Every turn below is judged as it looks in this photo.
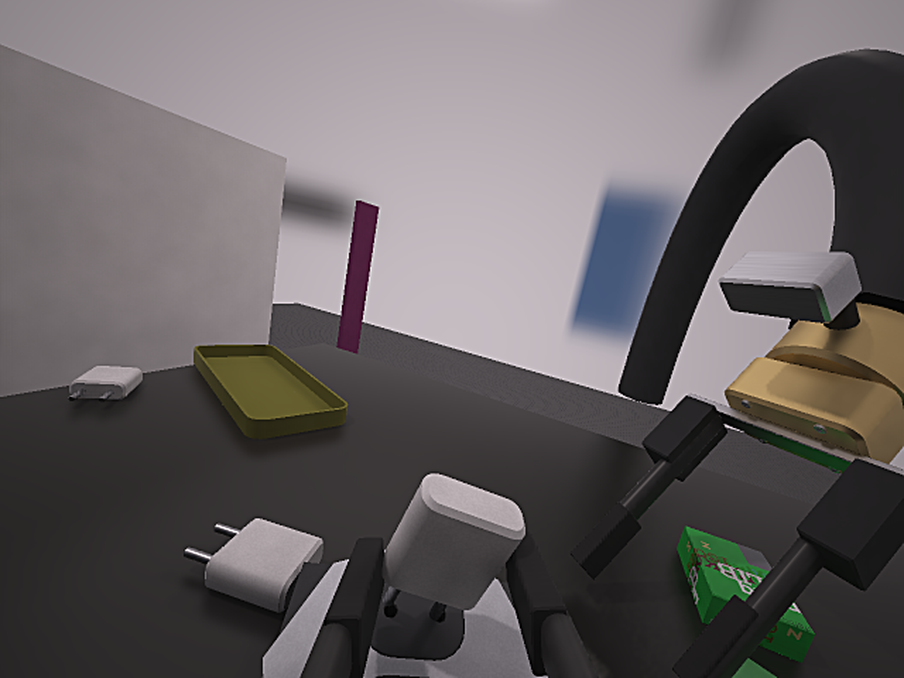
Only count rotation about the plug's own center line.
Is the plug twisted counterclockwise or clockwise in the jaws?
clockwise
